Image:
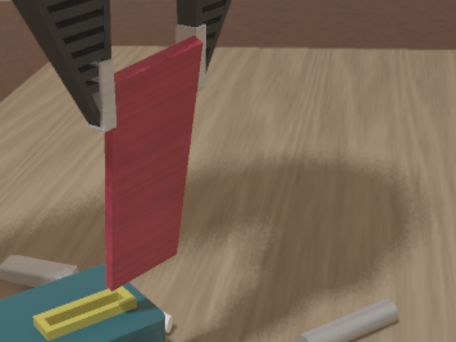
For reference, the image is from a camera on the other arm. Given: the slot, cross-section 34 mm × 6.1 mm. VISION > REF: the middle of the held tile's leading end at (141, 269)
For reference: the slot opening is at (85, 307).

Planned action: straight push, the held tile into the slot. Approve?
Not yet. Tilt the held tile's top 3 degrees left and 21 degrees away from the camera, pivoting on its tip. Twist it 5 degrees clockwise, as seen from its top. Shift the held tile 23.8 mm left and 1.8 mm towards the camera. Then push it straight in.

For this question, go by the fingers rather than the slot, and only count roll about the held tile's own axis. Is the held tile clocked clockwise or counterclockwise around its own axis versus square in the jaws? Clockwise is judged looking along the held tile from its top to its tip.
Clockwise

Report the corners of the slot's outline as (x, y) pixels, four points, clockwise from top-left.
(44, 317), (117, 290), (124, 297), (50, 325)

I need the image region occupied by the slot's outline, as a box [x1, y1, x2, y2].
[44, 290, 124, 325]

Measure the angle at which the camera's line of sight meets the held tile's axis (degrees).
37

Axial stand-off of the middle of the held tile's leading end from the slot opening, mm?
15.0 mm

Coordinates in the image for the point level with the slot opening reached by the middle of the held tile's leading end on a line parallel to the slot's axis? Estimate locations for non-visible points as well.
(143, 300)

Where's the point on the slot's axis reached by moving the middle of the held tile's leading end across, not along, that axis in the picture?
(81, 276)

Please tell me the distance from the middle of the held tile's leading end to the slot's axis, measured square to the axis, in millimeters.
23.8
